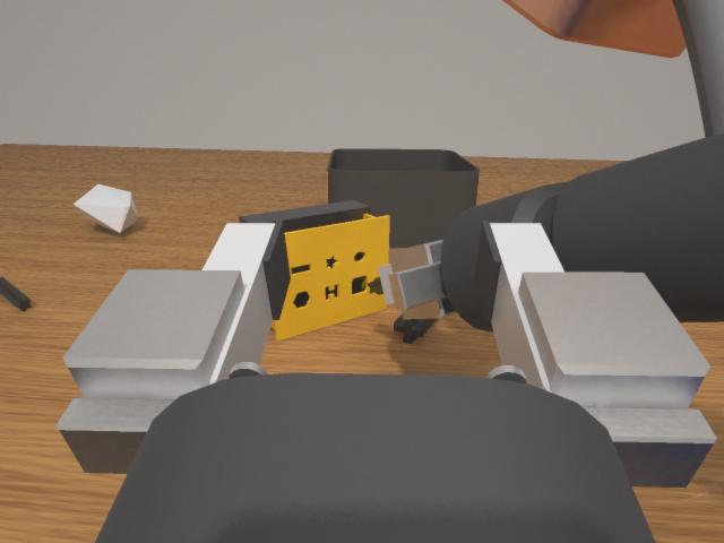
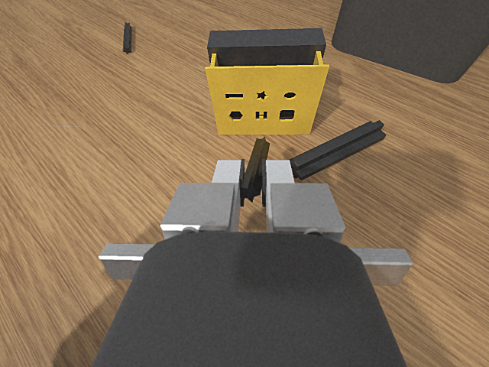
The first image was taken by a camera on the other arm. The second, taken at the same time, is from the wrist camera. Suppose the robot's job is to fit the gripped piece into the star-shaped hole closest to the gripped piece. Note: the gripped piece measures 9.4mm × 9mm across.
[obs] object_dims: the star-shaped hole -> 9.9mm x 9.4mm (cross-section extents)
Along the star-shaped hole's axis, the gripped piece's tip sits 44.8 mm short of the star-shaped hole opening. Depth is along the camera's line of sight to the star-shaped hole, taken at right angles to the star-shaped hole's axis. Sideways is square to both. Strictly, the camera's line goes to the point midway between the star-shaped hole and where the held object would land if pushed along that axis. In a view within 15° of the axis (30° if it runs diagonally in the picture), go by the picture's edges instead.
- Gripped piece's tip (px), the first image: (374, 287)
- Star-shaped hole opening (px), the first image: (331, 263)
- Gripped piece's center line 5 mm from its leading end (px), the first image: (378, 286)
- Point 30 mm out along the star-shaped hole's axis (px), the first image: (359, 278)
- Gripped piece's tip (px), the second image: (262, 142)
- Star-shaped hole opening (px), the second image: (261, 96)
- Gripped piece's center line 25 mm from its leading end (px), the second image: (258, 159)
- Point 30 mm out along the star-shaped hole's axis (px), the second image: (262, 126)
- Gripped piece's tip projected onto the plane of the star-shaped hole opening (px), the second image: (261, 96)
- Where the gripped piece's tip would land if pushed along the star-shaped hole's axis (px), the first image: (331, 263)
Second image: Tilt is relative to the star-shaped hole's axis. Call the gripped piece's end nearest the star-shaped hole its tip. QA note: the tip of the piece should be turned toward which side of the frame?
Left
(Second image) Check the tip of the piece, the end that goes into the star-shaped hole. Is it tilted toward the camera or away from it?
Away from it
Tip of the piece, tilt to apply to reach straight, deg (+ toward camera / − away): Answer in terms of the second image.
29°
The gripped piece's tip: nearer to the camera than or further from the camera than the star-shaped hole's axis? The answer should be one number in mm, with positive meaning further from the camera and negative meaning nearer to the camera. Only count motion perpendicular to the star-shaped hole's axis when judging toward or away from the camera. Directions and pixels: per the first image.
0
